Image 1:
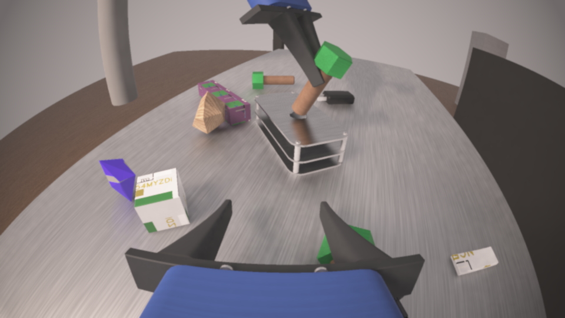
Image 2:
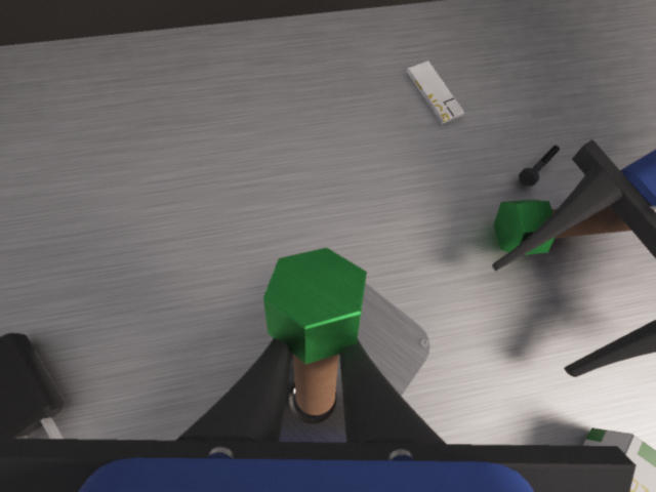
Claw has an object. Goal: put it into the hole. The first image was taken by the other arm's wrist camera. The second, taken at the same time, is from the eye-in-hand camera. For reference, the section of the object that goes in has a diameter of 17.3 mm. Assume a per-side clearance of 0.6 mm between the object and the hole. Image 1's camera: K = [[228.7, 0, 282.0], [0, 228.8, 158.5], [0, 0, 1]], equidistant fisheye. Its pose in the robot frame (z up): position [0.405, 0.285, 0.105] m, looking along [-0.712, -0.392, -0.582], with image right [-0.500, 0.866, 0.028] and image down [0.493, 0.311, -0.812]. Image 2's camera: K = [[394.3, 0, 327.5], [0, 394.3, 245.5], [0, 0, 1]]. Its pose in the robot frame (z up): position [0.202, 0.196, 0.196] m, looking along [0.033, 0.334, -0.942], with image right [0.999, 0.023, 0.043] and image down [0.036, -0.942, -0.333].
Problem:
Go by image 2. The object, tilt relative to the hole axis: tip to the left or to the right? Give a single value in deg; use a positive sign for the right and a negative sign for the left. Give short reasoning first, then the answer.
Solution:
Tip at (315, 397)
50 mm back along its center line: (316, 332)
If it were straight, that would be at (317, 402)
The difference has a component of 1.5 px to the left
At about 2.94 px/mm, that's 1.5 / 2.94 = 0.5 mm
Its tail end leans asin(0.5 / 50) = 1° that way, so its tip points to the right
Answer: 1
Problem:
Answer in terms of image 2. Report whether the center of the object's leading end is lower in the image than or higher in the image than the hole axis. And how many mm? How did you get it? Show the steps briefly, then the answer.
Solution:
Tip at (315, 397), hole at (313, 398)
Gap along the axis ≈ 4.2 mm
Pushed straight in, it lands at (315, 397)
Its miss has a component of 0.7 px toward the top of the picture
Scale that way ≈ 2.36 px/mm
Offset = 0.7 / 2.36 = 0.3 mm
Answer: higher, 0.3 mm
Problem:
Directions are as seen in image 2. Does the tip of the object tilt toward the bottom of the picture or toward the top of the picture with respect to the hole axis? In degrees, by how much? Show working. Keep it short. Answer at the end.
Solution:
Tip at (315, 397)
50 mm back along its center line: (316, 332)
If it were straight, that would be at (317, 402)
The difference has a component of 70.0 px toward the top of the picture
At about 3.07 px/mm, that's 70.0 / 3.07 = 22.8 mm
Its tail end leans asin(22.8 / 50) = 27° that way, so its tip points toward the bottom of the picture
Answer: down, 27 degrees
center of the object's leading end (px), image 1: (298, 111)
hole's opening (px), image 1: (298, 114)
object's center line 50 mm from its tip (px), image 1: (323, 73)
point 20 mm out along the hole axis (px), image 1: (299, 96)
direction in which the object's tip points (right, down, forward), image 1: [-0.43, 0.59, 0.68]
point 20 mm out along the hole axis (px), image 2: (313, 399)
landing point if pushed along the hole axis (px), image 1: (298, 114)
